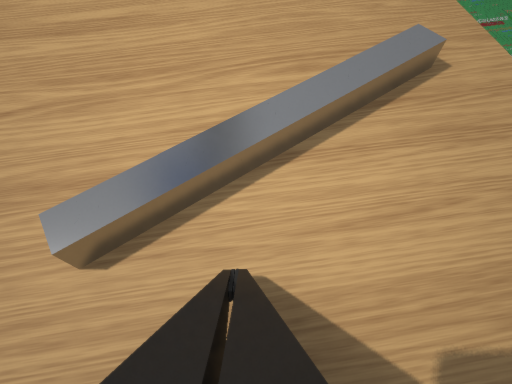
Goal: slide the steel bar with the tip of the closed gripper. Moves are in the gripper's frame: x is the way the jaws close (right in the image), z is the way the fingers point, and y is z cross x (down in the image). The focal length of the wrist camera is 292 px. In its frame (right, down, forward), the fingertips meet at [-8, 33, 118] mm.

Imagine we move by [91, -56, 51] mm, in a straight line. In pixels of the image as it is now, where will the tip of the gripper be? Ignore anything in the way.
[409, 121]

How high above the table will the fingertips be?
13 mm

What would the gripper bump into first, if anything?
Nothing
